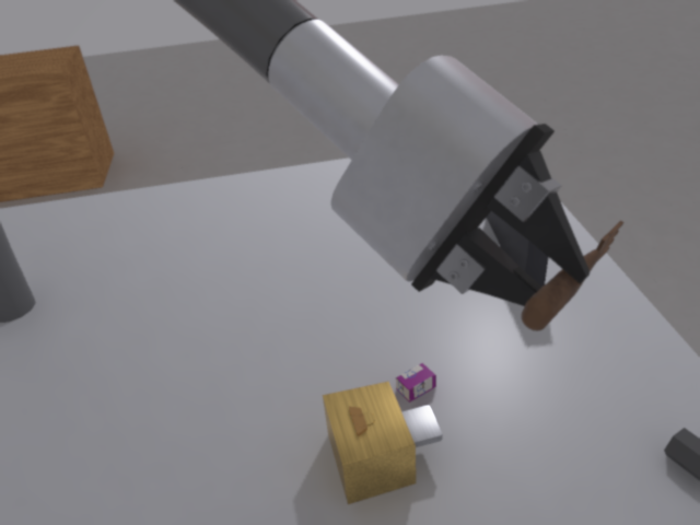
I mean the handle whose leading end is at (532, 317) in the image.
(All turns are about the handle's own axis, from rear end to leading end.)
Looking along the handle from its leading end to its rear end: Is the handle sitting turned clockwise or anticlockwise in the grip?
Anticlockwise
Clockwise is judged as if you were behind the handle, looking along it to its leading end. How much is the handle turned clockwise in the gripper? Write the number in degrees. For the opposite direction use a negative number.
13.6
